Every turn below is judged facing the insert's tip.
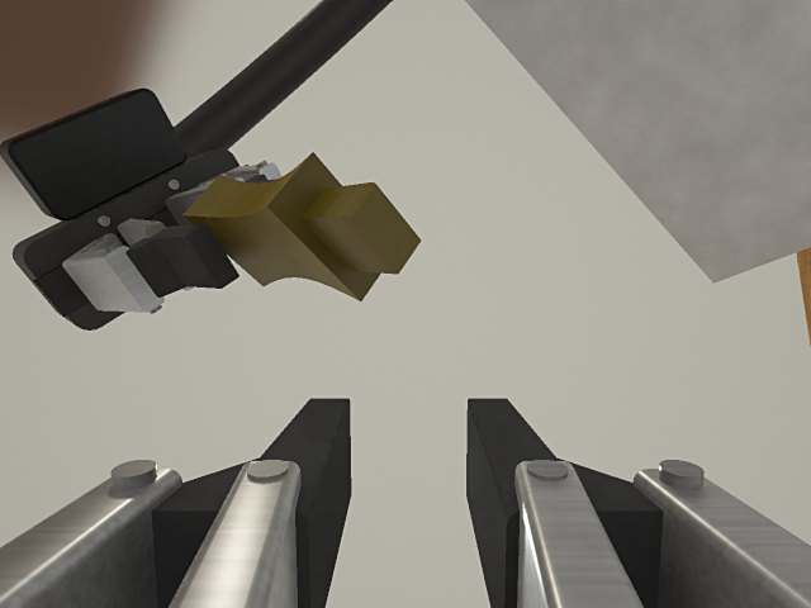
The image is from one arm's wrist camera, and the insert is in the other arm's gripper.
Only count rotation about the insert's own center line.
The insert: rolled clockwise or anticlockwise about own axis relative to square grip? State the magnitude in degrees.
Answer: 16.9° anticlockwise
